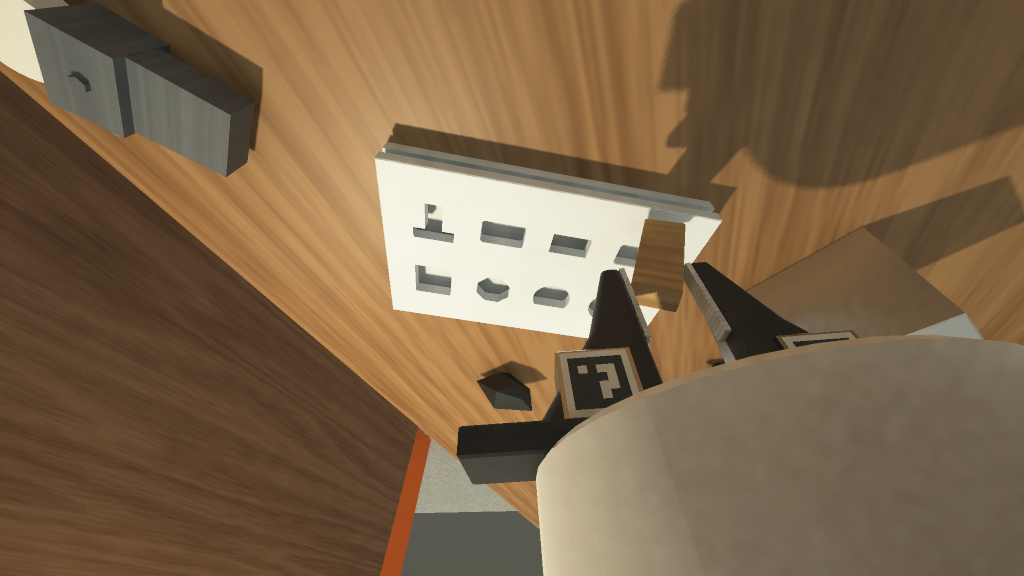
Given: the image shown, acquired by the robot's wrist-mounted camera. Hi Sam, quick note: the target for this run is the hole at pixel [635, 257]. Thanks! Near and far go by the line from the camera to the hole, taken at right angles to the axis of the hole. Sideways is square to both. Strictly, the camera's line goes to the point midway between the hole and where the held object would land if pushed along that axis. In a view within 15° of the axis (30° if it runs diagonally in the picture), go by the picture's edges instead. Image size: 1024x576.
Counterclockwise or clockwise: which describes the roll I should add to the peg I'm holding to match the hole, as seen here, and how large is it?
Clockwise, 13.9°.
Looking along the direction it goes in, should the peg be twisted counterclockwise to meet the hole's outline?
No.
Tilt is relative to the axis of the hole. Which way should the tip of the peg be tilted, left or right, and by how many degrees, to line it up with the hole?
Left, 14.6 degrees
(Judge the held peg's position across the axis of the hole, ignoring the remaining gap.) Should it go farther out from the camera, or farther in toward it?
Farther out from the camera, 12.7 mm.
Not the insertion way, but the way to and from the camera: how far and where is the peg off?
12.7 mm too close to the camera
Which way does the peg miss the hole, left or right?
right
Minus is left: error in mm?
12.2 mm
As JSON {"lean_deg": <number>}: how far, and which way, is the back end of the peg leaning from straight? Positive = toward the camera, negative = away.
{"lean_deg": 12.2}
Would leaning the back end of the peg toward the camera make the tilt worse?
Yes
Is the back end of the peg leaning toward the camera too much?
Yes
